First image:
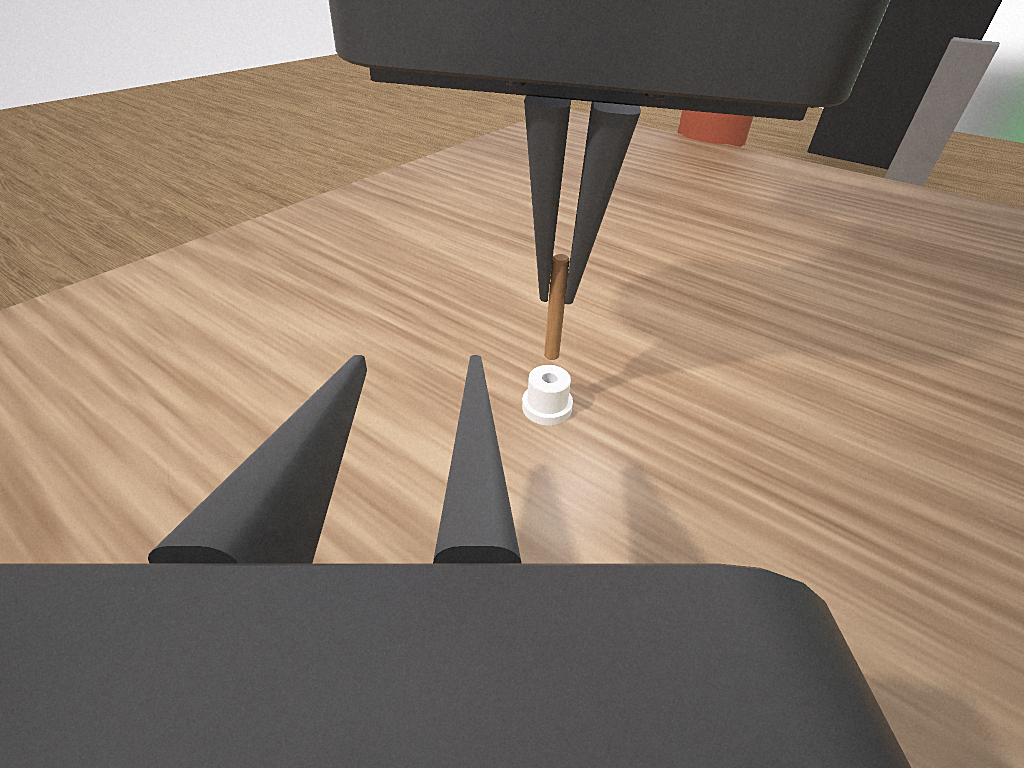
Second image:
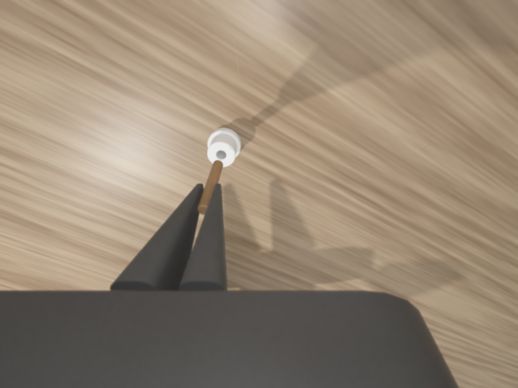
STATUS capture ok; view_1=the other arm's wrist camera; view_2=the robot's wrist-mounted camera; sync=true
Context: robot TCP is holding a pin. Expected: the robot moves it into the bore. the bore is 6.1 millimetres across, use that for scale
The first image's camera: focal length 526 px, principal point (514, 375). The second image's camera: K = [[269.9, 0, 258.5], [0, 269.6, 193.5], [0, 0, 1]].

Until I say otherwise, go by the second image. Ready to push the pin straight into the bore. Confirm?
Yes. It's lined up and straight, so guide it straight in.
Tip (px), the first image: (551, 356)
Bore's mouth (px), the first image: (549, 377)
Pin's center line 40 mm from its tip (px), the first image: (560, 262)
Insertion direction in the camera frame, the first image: [-0.03, 0.76, 0.65]
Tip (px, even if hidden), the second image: (218, 163)
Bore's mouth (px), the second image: (221, 155)
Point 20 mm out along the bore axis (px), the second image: (215, 172)
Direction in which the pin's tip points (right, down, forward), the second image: [0.03, -0.58, 0.82]
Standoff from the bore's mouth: 10.8 mm
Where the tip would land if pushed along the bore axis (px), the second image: (221, 155)
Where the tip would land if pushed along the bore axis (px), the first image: (549, 377)
